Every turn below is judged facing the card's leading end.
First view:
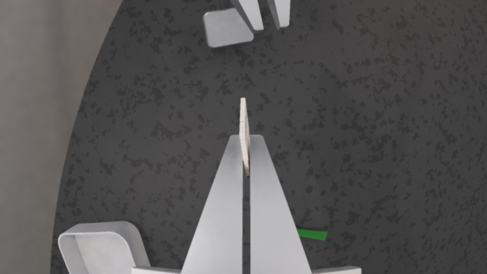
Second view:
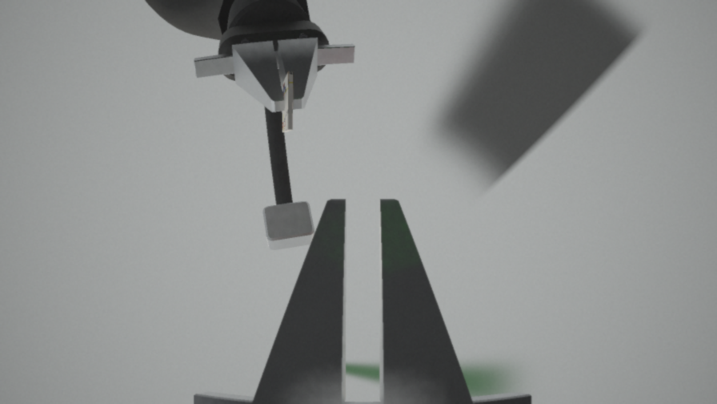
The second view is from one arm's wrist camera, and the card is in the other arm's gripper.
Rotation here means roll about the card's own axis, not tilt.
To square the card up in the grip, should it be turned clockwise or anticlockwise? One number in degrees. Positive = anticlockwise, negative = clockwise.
+6
